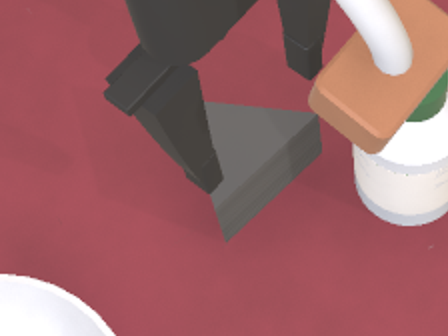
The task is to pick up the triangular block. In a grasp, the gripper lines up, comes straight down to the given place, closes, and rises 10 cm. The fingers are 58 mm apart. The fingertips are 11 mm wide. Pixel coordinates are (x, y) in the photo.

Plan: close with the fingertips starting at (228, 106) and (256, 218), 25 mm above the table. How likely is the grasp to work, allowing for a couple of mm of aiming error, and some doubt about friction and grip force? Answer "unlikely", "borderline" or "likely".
borderline
